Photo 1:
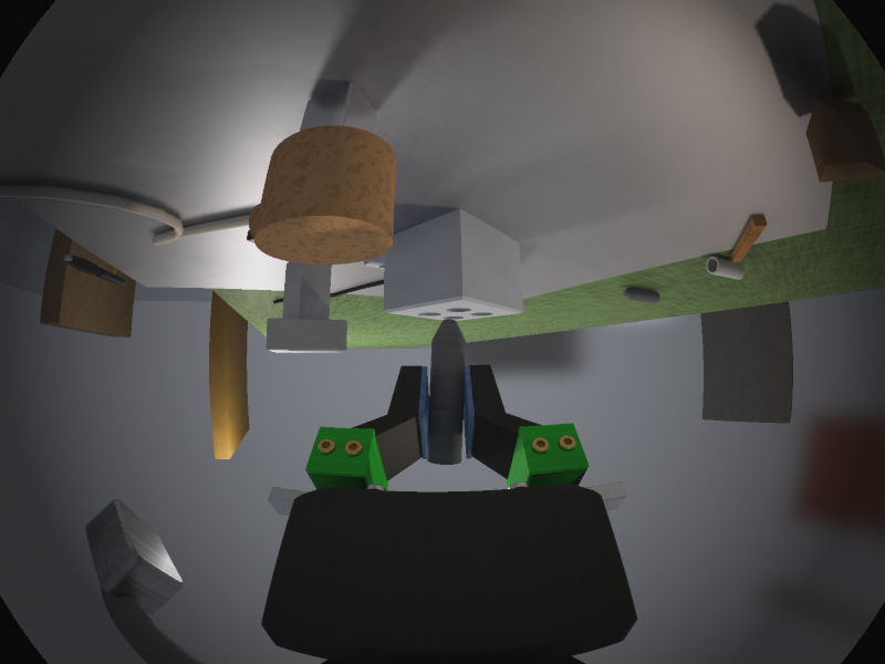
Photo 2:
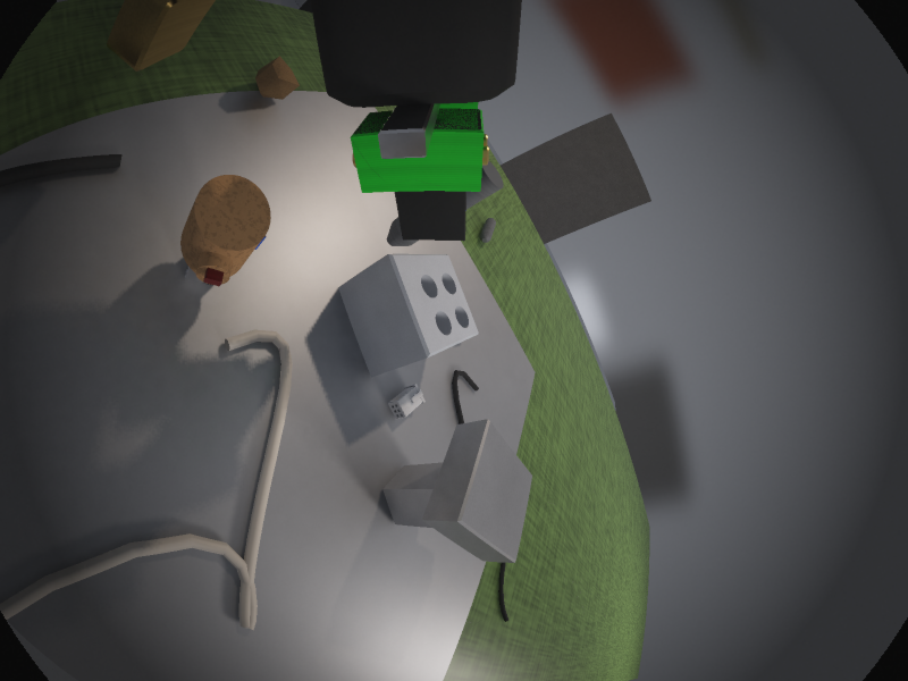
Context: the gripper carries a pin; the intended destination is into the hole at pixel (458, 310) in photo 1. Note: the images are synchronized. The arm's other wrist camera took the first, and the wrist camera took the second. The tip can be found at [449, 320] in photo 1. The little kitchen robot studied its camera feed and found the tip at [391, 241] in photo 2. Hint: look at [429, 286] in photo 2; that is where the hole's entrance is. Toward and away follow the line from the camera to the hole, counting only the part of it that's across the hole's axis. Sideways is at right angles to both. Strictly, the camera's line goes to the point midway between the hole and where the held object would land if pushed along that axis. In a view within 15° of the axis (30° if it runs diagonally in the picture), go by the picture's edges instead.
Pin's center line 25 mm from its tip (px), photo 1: [447, 383]
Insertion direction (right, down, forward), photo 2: [-0.80, 0.28, 0.53]
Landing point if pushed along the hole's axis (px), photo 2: [375, 251]
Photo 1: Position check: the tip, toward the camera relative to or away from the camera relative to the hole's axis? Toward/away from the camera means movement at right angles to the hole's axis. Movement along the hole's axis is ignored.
Toward
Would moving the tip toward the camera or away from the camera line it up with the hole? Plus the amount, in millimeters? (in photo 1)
Away, 38 mm
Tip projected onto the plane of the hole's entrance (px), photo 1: [449, 295]
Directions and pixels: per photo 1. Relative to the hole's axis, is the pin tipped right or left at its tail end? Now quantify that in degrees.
Left, 3 degrees
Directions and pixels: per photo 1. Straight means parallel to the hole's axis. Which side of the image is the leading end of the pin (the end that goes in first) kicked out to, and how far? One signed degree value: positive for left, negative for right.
-3°
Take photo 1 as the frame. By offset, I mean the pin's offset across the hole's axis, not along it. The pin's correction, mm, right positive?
4 mm
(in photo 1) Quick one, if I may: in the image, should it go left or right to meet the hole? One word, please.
right
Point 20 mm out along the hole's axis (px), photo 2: [459, 271]
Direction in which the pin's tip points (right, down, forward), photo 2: [-0.75, 0.27, 0.60]
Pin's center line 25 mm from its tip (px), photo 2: [430, 212]
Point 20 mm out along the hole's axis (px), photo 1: [459, 348]
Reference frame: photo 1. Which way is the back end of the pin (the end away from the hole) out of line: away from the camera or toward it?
Toward it
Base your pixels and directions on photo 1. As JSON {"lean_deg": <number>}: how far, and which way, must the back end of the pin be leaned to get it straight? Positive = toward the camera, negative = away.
{"lean_deg": -5}
